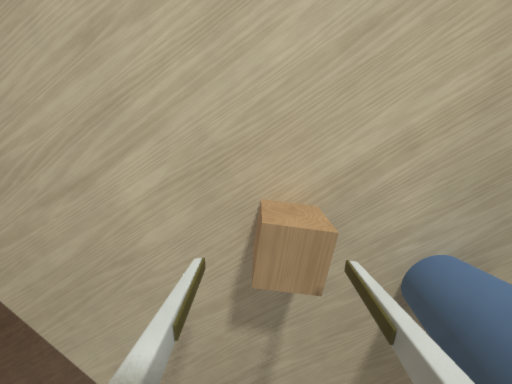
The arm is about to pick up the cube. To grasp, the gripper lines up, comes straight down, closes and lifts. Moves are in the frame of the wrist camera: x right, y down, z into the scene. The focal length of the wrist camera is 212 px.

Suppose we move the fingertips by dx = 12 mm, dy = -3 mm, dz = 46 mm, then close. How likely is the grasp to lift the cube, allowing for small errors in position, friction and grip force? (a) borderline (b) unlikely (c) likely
c

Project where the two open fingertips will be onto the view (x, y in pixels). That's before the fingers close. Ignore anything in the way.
(236, 238) and (335, 239)
